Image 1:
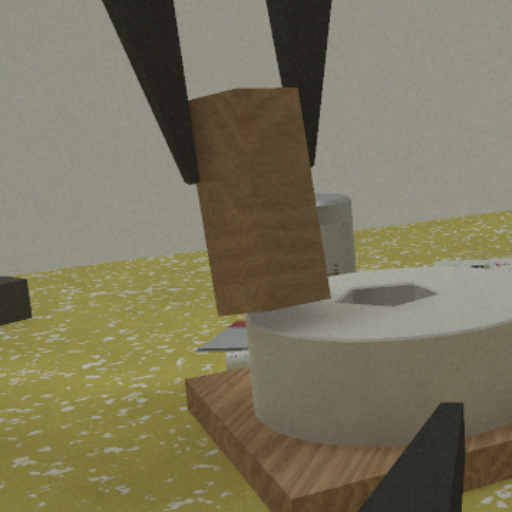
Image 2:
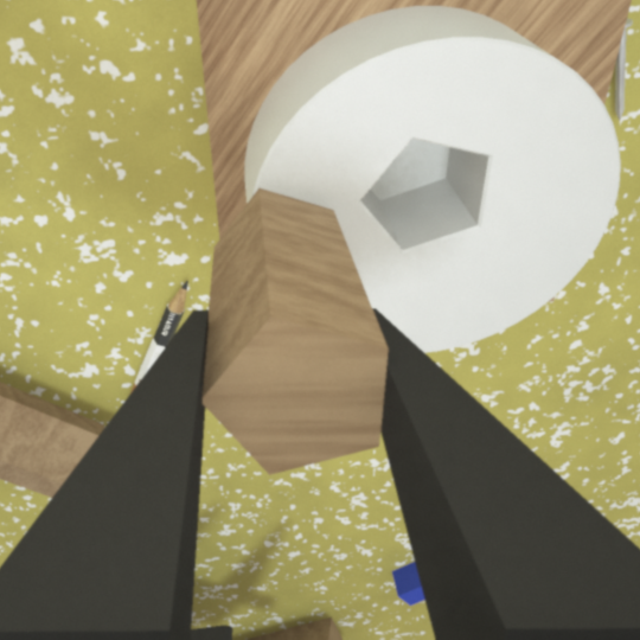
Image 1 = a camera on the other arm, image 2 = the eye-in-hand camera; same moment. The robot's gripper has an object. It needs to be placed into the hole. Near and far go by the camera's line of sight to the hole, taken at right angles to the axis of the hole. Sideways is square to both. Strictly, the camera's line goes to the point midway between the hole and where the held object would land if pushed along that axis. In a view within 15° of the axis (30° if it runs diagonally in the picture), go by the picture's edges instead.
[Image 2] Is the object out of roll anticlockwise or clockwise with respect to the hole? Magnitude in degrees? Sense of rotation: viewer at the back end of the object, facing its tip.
3° clockwise
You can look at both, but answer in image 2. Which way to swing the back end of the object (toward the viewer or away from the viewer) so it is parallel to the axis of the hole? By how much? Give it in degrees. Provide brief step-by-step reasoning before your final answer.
Tip at [279, 246]
50 mm back along its center line: [293, 344]
If it were straight, that would be at [299, 376]
The difference has a component of 29.7 px toward the viewer
At about 3.47 px/mm, that's 29.7 / 3.47 = 8.6 mm
Its back end leans asin(8.6 / 50) = 10° that way, so its tip points away from the viewer
So: 10° away
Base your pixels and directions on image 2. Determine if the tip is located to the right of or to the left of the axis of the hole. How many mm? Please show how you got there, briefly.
Tip at [279, 246], hole at [429, 197]
Gap along the axis ≈ 4.5 mm
Pushed straight in, it lands at [277, 237]
Its miss has a component of 155.8 px to the left
Scale that way ≈ 3.52 px/mm
Offset = 155.8 / 3.52 = 44.3 mm
So: 44.3 mm left
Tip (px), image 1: [276, 305]
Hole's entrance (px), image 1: [387, 293]
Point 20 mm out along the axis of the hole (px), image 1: [384, 238]
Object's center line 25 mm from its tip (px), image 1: [264, 229]
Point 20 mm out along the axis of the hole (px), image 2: [452, 236]
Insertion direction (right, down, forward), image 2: [-0.03, -0.52, 0.85]
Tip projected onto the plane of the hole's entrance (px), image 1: [277, 319]
